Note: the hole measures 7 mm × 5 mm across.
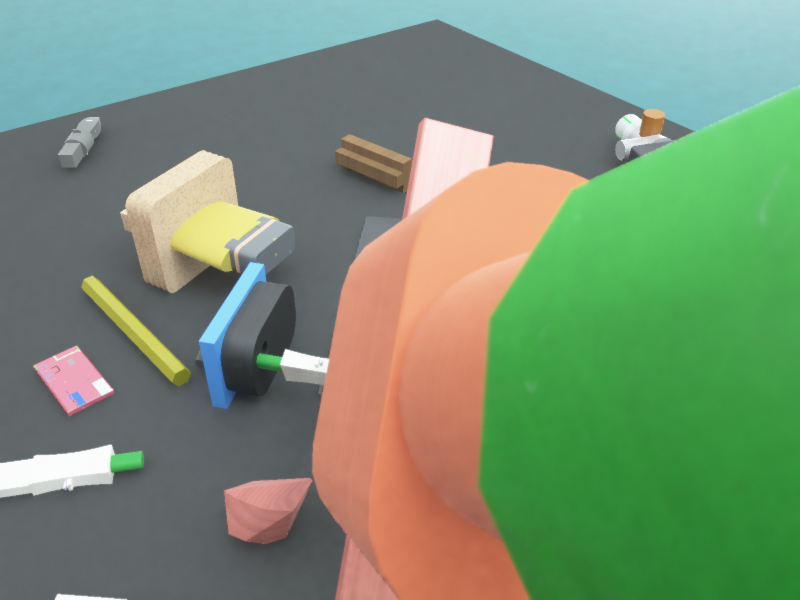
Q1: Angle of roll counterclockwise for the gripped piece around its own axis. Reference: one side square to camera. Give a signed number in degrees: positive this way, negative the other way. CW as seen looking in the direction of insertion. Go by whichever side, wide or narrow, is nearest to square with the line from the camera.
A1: -27

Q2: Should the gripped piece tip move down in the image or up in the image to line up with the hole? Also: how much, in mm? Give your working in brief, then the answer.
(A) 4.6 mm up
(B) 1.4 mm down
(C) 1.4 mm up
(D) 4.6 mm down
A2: Leading end at (259, 360), hole at (264, 349)
Gap along the axis ≈ 0.2 mm
Pushed straight in, it lands at (258, 360)
Its miss has a component of 11.9 px down in the image
Scale that way ≈ 2.59 px/mm
Offset = 11.9 / 2.59 = 4.6 mm
Answer: A

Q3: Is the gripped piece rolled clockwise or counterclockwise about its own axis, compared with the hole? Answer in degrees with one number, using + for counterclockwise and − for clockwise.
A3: 17

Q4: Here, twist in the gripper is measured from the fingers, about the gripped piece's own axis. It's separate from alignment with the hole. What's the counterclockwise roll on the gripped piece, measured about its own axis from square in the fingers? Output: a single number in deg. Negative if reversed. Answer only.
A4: -26

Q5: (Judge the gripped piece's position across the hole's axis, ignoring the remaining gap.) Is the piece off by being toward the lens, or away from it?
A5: Toward the lens, 4.4 mm.

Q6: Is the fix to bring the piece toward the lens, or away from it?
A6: Away from the lens, 4.4 mm.
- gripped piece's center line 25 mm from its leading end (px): (321, 371)
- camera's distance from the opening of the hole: 29.9 cm
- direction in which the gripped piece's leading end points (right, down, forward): [-0.97, -0.15, 0.17]
